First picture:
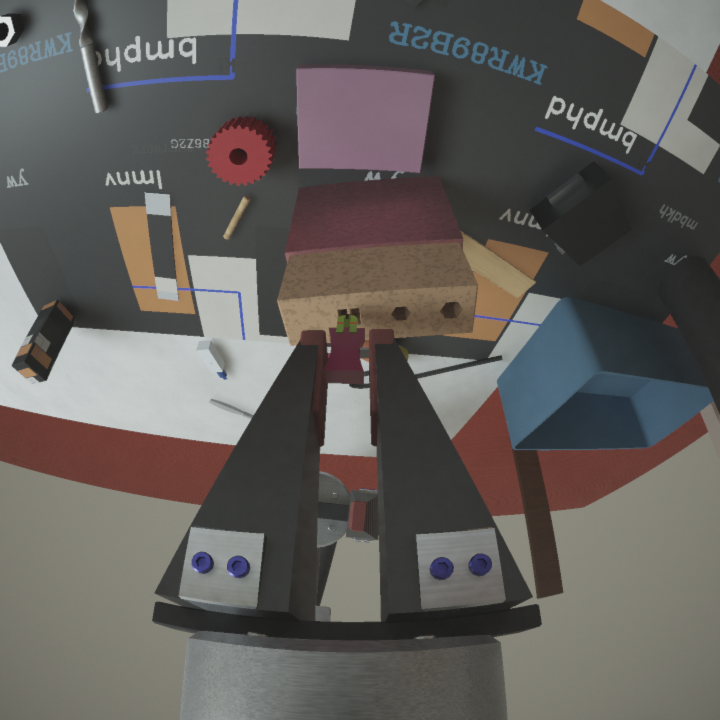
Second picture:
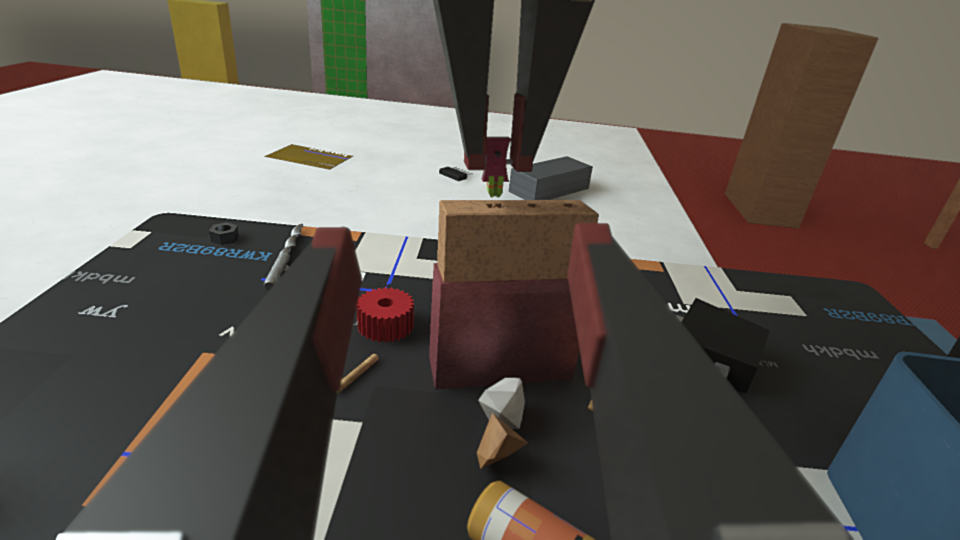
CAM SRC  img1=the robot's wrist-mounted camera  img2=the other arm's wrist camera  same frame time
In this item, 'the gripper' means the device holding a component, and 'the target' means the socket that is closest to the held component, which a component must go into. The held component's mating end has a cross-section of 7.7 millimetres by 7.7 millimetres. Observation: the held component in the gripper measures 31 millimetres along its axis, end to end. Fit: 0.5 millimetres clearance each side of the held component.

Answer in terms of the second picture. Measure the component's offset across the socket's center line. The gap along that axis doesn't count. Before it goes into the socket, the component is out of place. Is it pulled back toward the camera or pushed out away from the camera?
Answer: Pushed out

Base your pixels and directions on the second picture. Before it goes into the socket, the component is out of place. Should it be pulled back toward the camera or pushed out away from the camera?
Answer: Pulled back

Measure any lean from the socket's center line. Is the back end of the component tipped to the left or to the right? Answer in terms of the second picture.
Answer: left

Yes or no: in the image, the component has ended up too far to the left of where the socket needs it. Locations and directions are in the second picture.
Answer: Yes

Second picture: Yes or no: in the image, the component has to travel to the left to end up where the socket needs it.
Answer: No

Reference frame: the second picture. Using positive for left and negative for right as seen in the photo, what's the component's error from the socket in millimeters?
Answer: +1 mm
